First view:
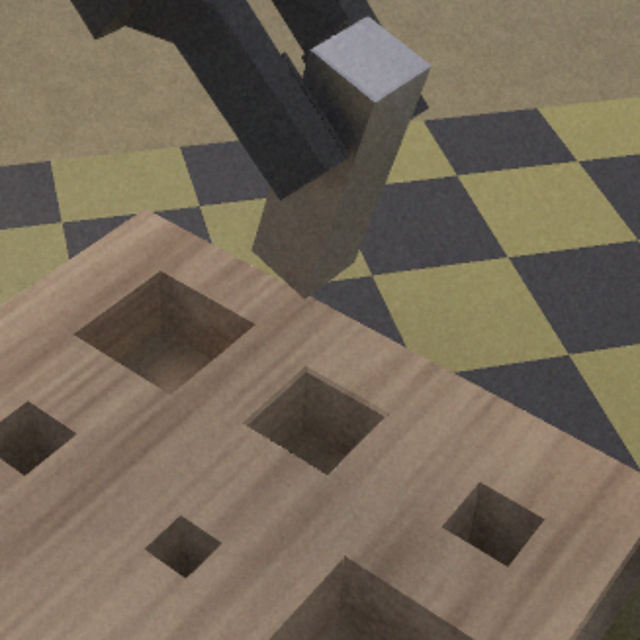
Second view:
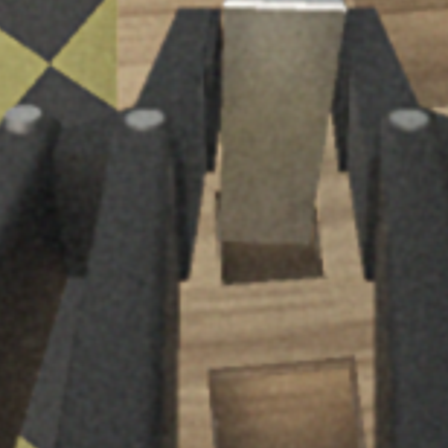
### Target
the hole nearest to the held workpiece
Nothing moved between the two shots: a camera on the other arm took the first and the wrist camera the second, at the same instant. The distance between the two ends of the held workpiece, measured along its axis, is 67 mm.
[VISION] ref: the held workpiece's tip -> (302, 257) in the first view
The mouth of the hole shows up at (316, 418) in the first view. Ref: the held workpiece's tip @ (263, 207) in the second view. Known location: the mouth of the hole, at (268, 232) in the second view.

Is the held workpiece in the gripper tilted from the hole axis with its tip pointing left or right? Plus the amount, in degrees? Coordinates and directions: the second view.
left, 4 deg
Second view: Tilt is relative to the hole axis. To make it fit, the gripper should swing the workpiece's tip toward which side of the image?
Right
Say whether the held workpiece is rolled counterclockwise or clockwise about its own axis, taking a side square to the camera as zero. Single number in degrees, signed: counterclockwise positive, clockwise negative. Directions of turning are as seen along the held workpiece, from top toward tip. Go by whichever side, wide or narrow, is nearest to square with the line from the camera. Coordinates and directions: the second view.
4
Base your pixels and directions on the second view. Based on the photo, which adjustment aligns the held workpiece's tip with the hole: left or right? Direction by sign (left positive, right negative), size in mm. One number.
-0.9
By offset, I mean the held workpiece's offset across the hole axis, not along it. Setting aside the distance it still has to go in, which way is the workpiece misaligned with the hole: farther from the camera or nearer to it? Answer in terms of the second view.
Nearer
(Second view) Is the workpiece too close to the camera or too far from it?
Too close
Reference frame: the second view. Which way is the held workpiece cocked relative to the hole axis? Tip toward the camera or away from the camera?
toward
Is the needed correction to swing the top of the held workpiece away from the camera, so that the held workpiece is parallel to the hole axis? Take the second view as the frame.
no
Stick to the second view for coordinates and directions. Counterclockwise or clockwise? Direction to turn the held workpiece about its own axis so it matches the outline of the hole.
counterclockwise
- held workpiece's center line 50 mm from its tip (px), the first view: (352, 113)
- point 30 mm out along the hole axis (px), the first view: (323, 330)
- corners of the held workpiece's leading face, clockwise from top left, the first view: (253, 252), (301, 219), (351, 263), (303, 298)
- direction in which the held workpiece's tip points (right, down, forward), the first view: [-0.18, 0.66, 0.73]
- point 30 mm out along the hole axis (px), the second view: (267, 194)
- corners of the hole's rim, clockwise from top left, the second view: (215, 189), (313, 181), (324, 275), (221, 284)
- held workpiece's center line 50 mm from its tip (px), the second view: (278, 39)
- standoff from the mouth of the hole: 47.3 mm
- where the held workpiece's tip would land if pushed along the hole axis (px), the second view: (266, 264)
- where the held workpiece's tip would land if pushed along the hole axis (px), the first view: (293, 400)
